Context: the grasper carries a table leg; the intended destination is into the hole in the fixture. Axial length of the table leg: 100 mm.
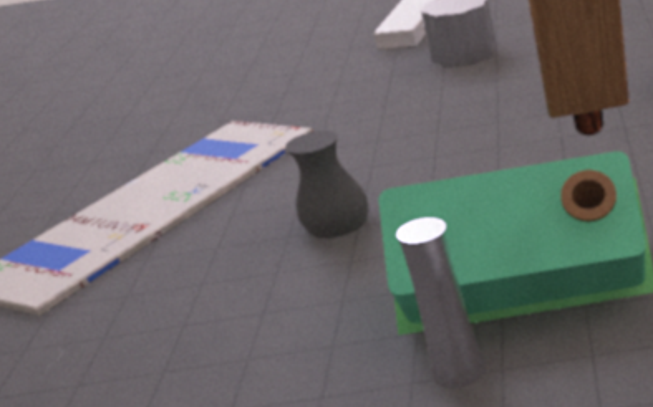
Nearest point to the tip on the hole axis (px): [584, 155]
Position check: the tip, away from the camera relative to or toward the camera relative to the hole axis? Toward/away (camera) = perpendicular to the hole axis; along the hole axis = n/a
Away
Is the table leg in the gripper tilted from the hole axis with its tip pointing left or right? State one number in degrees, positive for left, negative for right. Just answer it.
-1.4
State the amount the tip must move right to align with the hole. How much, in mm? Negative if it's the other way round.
-2.0
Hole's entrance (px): [588, 194]
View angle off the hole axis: 29.9°
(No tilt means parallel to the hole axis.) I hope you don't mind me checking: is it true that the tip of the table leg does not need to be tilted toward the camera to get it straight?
Yes
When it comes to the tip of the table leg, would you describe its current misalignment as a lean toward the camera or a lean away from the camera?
Toward
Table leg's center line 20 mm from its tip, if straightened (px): [584, 77]
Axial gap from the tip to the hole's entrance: 19.8 mm
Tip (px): [589, 124]
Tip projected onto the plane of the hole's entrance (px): [592, 164]
